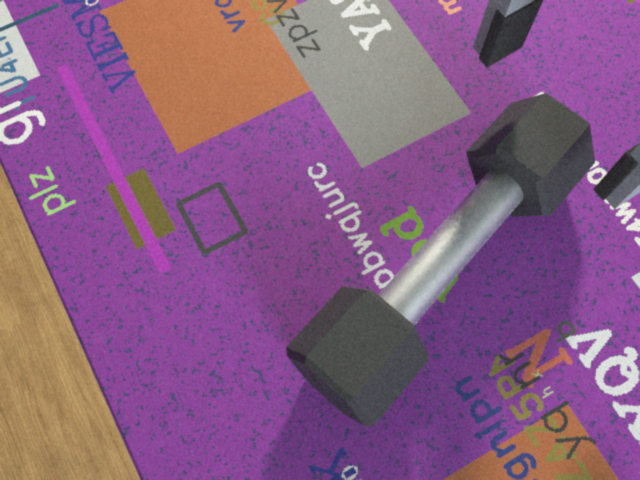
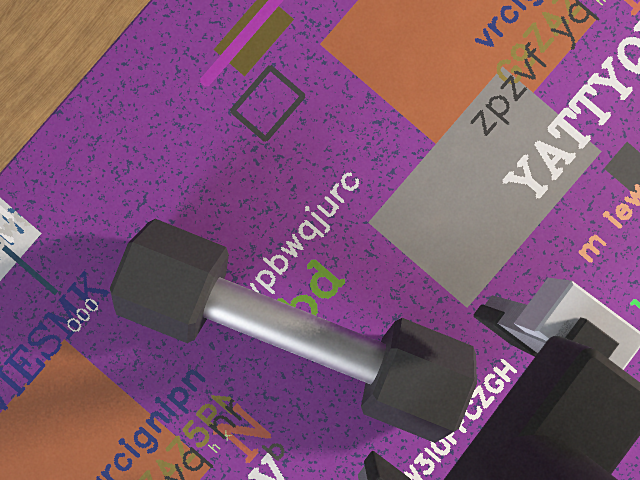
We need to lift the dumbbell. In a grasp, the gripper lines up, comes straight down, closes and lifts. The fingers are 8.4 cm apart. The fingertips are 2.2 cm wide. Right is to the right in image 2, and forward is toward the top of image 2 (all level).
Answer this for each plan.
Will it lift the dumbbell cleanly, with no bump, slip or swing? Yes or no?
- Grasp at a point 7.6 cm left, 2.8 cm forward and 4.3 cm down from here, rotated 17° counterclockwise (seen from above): Yes
